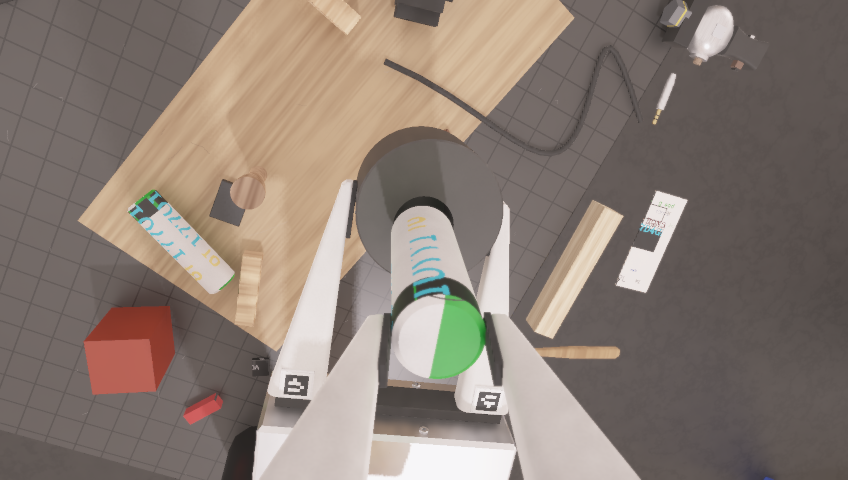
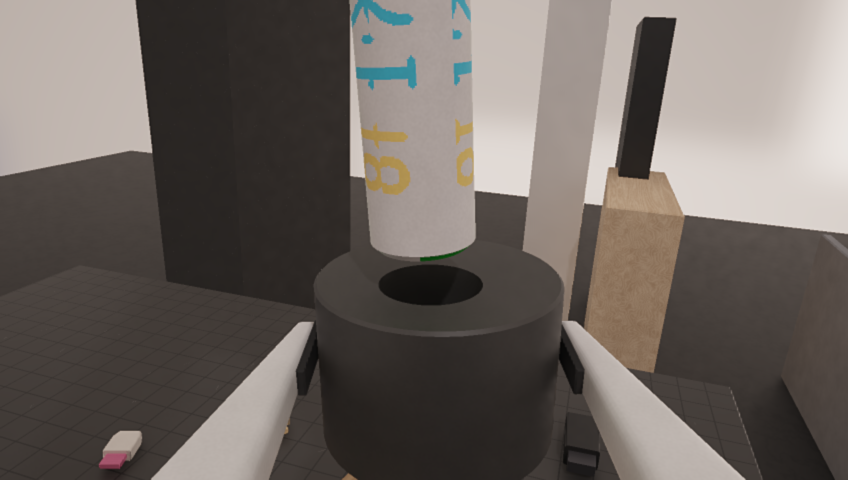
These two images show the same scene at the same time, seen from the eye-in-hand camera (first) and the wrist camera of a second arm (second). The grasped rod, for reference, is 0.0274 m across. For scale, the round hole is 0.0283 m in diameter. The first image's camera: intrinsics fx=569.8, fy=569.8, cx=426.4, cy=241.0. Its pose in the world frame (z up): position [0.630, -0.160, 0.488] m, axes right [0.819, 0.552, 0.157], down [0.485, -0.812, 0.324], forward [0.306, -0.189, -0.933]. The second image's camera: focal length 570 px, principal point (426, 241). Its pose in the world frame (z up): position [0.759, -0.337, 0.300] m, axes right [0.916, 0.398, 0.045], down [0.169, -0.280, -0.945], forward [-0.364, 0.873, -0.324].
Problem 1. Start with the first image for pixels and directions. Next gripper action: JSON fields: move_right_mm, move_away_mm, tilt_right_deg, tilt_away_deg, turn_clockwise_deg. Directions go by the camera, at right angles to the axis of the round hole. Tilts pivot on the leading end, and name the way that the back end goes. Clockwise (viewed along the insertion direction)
{"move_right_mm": 2.0, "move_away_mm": 0.3, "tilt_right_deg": 3, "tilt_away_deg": 0, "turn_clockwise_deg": 0}
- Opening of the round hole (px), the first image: (423, 225)
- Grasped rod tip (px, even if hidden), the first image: (421, 234)
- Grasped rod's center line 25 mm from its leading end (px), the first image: (425, 254)
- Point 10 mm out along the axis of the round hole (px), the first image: (426, 232)
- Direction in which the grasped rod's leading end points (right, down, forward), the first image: [-0.06, -0.33, 0.94]
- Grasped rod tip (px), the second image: (423, 244)
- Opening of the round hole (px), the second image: (430, 283)
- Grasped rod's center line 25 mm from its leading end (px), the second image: (418, 150)
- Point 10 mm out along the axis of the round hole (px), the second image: (430, 248)
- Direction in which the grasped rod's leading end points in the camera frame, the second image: [0.05, 0.94, 0.34]
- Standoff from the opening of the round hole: 11.3 mm
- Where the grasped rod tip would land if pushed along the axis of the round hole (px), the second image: (423, 284)
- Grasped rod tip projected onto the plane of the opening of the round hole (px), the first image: (419, 226)

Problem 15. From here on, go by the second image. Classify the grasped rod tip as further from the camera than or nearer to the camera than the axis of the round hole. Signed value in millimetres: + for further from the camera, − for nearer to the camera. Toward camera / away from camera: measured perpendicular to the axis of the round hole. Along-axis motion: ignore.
-0.8

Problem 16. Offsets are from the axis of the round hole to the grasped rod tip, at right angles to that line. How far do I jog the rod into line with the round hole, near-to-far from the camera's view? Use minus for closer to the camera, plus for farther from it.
+0.8 mm

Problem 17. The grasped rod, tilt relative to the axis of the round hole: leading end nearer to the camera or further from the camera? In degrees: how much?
Further, 1 deg

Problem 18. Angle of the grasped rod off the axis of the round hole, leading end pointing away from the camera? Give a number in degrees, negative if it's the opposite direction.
1
